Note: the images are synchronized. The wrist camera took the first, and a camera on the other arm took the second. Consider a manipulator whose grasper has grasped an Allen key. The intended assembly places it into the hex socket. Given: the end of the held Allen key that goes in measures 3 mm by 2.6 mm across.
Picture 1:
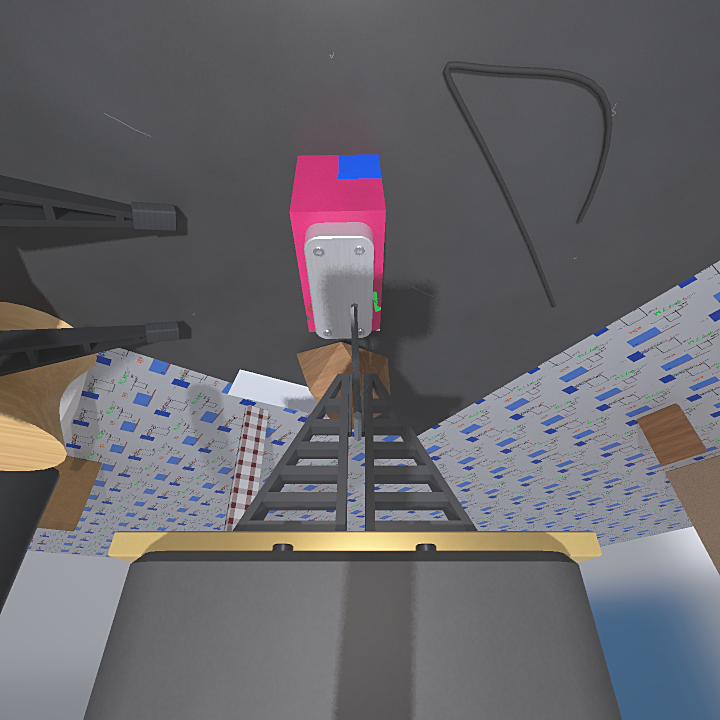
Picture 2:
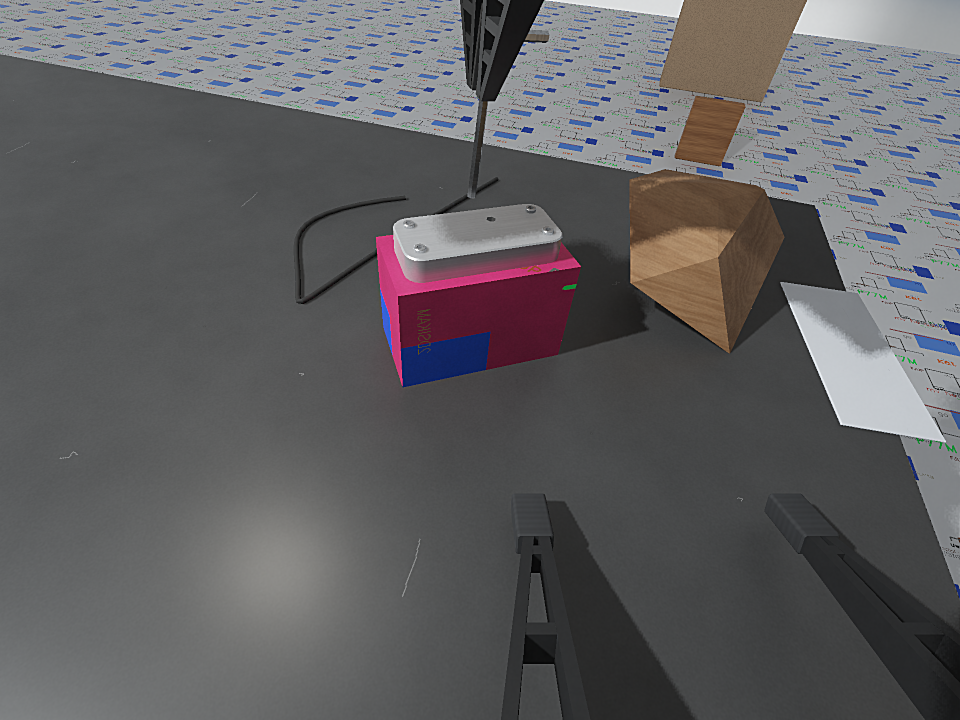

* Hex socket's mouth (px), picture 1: (354, 306)
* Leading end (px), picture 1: (353, 308)
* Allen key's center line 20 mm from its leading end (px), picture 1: (355, 349)
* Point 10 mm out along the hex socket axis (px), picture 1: (354, 323)
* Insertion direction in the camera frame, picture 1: [-0.04, -0.78, 0.62]
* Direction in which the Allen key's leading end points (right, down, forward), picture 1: [-0.04, -0.82, 0.57]
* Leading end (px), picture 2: (471, 196)
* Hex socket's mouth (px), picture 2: (491, 219)
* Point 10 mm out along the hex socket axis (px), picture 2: (493, 193)
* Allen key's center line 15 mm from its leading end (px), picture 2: (477, 152)
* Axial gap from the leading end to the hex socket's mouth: 9.7 mm
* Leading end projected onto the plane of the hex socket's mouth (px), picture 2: (469, 222)
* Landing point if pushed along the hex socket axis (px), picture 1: (353, 292)
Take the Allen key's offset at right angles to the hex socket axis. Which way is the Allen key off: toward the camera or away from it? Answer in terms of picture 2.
Toward the camera, 3.3 mm.
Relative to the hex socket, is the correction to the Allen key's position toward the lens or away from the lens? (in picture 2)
Away from the lens
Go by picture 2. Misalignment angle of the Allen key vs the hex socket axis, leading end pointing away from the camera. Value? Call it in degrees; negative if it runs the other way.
-1
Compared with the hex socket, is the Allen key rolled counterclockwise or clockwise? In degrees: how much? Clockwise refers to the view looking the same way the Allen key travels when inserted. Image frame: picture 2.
Hard to tell from this view: somewhere between 7° clockwise and 28° counterclockwise. A closer look or another angle would help.
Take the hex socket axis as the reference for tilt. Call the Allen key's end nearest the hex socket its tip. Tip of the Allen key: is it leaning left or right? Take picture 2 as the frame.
Left.
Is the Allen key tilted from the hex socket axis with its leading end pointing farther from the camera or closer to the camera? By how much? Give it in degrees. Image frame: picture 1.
4° closer
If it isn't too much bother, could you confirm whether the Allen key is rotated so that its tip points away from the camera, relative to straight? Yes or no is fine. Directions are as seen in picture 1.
No
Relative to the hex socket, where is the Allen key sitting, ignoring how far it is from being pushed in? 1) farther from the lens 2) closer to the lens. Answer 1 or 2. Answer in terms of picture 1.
2
